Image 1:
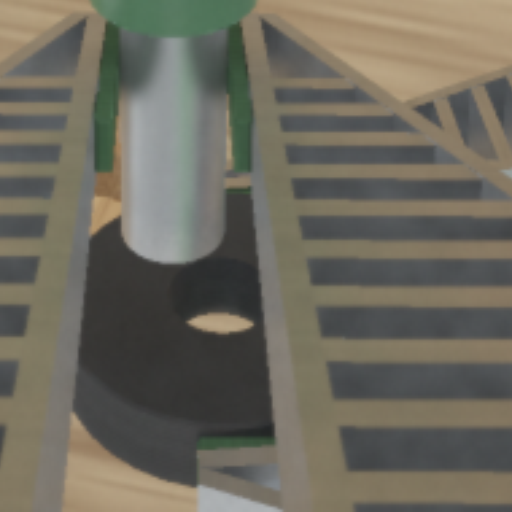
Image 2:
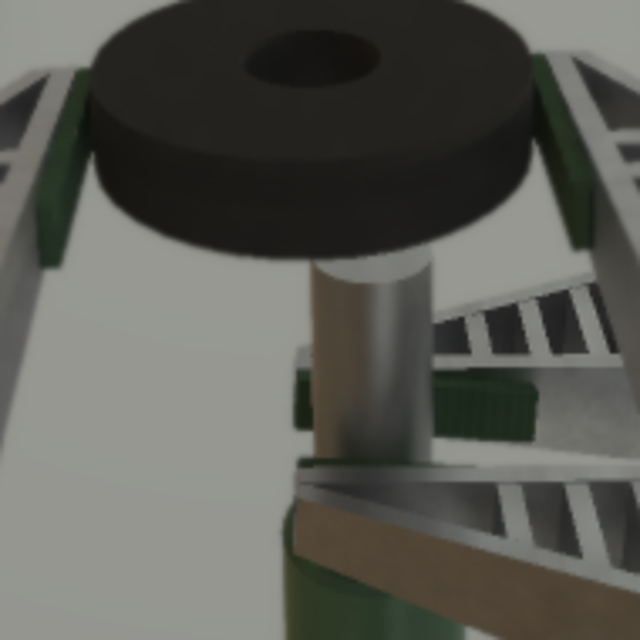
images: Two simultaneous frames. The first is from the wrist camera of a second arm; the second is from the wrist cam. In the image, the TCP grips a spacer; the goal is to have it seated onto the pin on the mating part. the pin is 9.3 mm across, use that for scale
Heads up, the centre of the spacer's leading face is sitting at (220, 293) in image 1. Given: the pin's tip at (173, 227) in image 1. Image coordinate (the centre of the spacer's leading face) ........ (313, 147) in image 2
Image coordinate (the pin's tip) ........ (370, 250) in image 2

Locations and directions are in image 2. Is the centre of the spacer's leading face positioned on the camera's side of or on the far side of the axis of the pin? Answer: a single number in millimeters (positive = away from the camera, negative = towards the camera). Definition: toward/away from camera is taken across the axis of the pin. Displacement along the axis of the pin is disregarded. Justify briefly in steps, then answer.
Image 2: leading end at (313, 147), pin at (370, 250)
Image 1: leading end at (220, 293), pin at (173, 227)
Let g be the gap along the axis, d the offset away from image 2's camera, and s the offset to the right in image 2
s ≈ -4.1 mm
In image 2 it looks 6.9 mm out along the axis: 0.87 g + 0.49 d + 0.01 s = 6.9
In image 1 it looks 4.6 mm across the axis (right is positive): -1.0 d + 0.03 s = 4.6
Solving: g = 10.6 mm, d = -4.7 mm
=> -4.7
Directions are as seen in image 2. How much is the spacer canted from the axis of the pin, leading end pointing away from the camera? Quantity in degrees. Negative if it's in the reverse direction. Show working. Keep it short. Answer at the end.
If it were straight, the spacer would be seen about 64° from end-on
It's seen about 64° from end-on
Its rear end leans 64 - 64 = 0°
=> 0
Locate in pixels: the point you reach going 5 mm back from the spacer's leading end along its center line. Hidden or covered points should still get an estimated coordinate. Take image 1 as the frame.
(220, 335)
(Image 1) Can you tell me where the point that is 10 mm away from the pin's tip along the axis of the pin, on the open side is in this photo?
(172, 319)
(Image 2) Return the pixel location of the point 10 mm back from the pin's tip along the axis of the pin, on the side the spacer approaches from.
(369, 126)
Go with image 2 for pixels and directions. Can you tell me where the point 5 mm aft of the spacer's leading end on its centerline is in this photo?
(311, 82)
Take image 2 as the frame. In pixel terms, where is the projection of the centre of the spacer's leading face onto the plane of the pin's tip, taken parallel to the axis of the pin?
(315, 284)
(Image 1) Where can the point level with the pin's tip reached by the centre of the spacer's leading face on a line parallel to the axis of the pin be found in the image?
(222, 198)
